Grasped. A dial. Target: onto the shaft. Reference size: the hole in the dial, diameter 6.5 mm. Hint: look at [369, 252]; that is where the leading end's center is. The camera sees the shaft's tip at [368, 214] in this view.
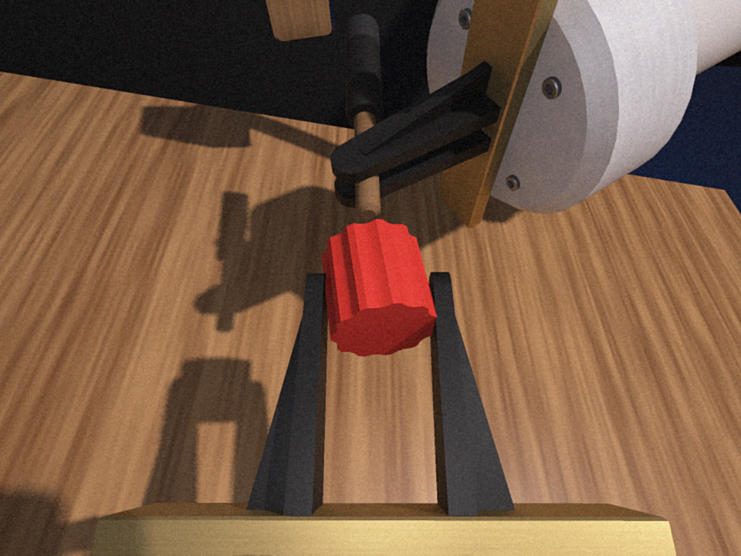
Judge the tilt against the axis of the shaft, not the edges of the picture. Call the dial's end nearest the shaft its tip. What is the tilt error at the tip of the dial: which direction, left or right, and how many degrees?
Left, 7°

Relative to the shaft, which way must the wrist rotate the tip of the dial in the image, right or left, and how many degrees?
Right, 7 degrees

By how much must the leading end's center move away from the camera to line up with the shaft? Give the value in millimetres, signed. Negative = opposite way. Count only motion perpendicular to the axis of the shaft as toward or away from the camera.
2

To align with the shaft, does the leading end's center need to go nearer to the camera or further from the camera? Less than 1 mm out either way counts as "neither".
further

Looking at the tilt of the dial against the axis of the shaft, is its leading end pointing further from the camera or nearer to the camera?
further

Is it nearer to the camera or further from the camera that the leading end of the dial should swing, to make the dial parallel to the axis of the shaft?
nearer

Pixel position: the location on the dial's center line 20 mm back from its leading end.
[384, 329]

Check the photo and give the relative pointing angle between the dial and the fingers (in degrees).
16°

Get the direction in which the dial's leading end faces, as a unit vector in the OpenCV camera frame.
[-0.15, -0.81, 0.56]

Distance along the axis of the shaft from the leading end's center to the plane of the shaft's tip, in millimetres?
12 mm

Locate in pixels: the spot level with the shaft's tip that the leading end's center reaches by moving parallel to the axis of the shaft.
[368, 209]
